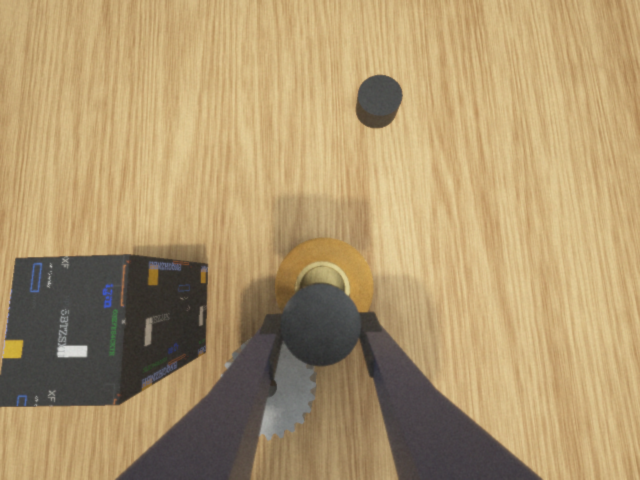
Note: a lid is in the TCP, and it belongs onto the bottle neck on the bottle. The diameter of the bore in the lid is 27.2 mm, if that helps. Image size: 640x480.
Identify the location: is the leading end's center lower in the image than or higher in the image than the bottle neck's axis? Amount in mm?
Lower, 12.2 mm
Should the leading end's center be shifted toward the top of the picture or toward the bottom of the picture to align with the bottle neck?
Up
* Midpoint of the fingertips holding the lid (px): [320, 319]
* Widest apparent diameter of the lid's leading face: 71 px
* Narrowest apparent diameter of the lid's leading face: 69 px
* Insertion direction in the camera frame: [0.03, 0.14, 0.99]
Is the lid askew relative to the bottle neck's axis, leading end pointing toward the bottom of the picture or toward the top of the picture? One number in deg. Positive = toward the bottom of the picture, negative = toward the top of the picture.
-2
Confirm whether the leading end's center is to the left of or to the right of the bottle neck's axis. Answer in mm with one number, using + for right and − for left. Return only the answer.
-0.7
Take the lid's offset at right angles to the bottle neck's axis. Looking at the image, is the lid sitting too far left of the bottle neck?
Yes
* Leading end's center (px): [320, 317]
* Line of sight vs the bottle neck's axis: 3°
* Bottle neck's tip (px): [322, 288]
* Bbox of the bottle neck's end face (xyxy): [295, 261, 349, 316]
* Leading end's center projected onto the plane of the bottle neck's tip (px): [320, 316]
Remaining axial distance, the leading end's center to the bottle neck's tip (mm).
Can't tell exactly when looking along the axis: probably 0 to 12 mm. A look from the side would settle it.
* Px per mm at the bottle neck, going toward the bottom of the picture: 2.2
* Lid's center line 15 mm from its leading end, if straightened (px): [319, 322]
